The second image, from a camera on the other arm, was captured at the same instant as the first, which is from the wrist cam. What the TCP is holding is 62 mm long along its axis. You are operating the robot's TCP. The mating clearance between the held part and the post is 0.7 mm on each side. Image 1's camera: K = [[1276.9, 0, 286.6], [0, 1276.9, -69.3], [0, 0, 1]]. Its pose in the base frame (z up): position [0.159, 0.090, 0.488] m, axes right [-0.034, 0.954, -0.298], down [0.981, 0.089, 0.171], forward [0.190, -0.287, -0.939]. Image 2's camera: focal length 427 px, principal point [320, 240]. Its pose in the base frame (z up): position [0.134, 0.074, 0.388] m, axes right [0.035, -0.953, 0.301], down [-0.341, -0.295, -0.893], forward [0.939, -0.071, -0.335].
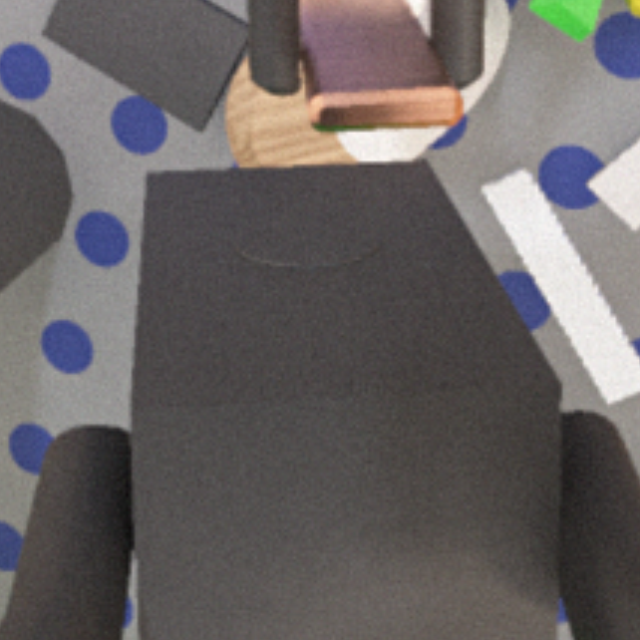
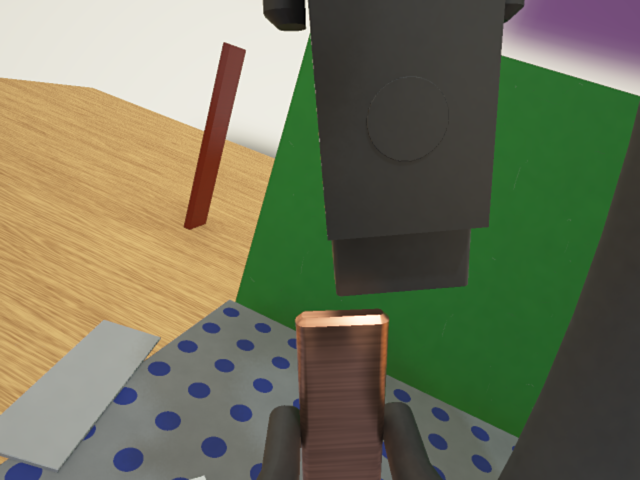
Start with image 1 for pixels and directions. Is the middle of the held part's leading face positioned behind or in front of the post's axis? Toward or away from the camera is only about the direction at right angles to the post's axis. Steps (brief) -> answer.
Image 1: leading end at [278, 225], post at [386, 113]
Image 2: leading end at [396, 276], post at [342, 313]
Let g be the gap along the axis, d the offset away from image 1's camera, and s the offset to the right in image 1
s ≈ -14.5 mm
In image 1 it looks 8.3 mm out along the axis: 0.3 g + 0.94 d + 0.15 s = 8.3
In image 2 it looks 8.1 mm out along the axis: 0.85 g + 0.52 d - 0.11 s = 8.1
Solving: g = 1.0 mm, d = 10.8 mm
So: behind

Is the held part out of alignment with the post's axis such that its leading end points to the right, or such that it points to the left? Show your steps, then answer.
Leading end at [278, 225]
50 mm back along its center line: [329, 464]
If it were straight, that would be at [286, 467]
The difference has a component of 42.1 px to the right
At about 12.84 px/mm, that's 42.1 / 12.84 = 3.3 mm
Its back end leans asin(3.3 / 50) = 4° that way, so its leading end points to the left
So: left

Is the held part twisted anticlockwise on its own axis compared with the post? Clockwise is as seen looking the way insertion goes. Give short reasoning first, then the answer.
Across its leading end, its midline runs from [160, 231] to [394, 219]
Matched to the post, that would run from [160, 234] to [394, 215]
So it's rolled about 2° clockwise
So: no
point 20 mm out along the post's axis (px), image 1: [406, 171]
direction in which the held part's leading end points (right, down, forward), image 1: [-0.09, -0.15, 0.99]
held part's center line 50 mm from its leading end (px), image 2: [392, 24]
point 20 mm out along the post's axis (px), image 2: [342, 215]
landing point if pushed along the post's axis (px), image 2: [396, 280]
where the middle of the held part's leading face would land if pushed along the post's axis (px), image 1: [278, 221]

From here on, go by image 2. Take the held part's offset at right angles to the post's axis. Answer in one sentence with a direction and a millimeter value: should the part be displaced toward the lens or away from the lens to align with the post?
It should be displaced 14.5 mm toward the lens.

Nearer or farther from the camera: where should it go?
nearer
